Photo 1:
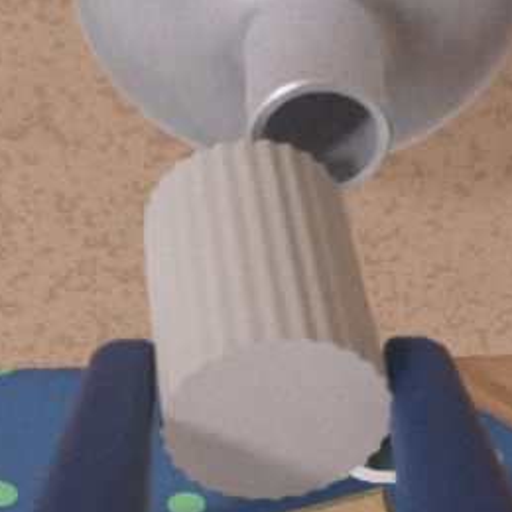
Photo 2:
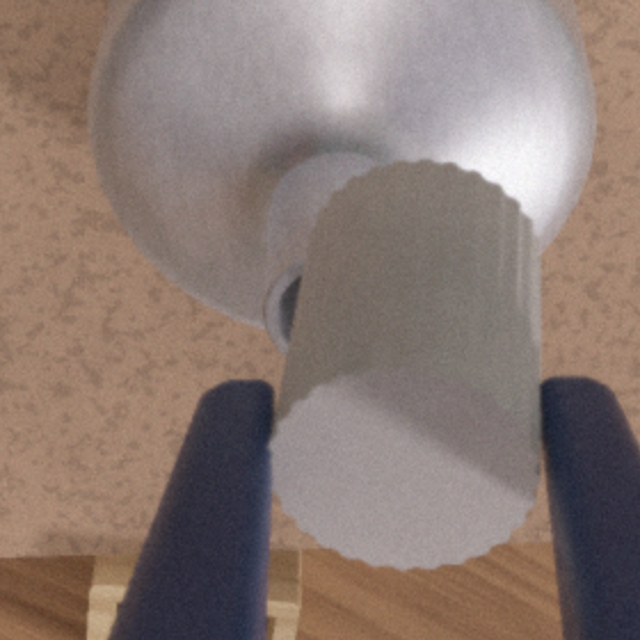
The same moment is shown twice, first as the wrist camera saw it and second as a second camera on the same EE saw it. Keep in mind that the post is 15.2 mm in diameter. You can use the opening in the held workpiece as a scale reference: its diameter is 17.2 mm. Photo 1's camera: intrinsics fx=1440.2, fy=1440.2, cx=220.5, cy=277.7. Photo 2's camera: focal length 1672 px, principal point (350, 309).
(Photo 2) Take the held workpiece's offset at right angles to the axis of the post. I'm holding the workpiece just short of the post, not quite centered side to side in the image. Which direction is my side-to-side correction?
Leftward.
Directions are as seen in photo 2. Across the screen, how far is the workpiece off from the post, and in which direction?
8 mm to the right
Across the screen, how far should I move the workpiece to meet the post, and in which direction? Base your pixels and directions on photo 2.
8 mm to the left
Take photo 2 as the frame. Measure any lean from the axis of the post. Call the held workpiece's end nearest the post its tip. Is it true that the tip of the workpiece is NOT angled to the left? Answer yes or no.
yes
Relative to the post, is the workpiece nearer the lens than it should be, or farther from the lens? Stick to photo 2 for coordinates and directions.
Nearer
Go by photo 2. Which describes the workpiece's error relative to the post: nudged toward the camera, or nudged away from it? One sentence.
It's nudged toward the camera.
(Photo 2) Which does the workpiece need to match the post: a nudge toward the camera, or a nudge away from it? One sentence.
It needs a nudge away from the camera.
